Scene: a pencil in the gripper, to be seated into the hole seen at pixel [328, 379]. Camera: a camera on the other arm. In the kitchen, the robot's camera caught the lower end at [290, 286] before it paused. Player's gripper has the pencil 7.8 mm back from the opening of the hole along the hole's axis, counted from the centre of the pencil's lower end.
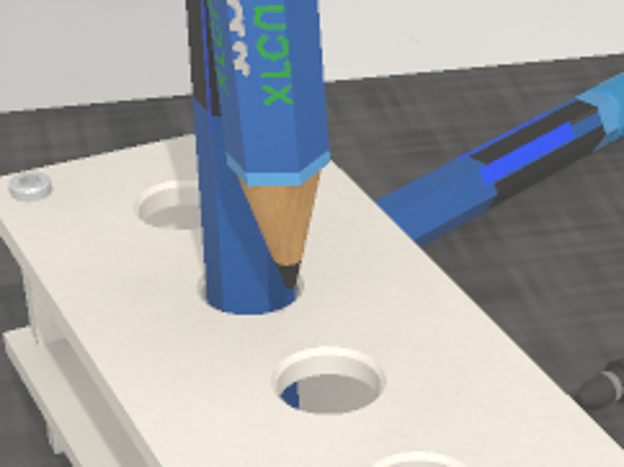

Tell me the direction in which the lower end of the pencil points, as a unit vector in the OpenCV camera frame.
[0.05, 0.74, 0.67]

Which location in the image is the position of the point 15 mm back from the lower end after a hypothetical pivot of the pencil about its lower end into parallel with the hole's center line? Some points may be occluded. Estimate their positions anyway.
[286, 159]

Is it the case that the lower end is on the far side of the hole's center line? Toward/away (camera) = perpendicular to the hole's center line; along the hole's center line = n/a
Yes

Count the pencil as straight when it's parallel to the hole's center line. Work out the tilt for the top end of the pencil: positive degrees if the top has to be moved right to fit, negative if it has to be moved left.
+3°

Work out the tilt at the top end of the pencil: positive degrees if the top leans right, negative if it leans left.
-3°

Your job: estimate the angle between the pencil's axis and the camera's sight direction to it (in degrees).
58

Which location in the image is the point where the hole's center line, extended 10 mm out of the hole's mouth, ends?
[327, 301]

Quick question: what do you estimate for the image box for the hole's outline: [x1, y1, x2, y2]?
[276, 350, 380, 411]

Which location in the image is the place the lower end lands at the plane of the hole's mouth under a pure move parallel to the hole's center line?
[292, 347]

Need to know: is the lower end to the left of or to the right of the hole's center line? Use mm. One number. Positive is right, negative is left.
-3.9

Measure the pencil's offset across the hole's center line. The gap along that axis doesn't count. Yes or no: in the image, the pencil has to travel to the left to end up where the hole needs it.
No

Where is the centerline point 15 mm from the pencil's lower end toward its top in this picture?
[278, 160]
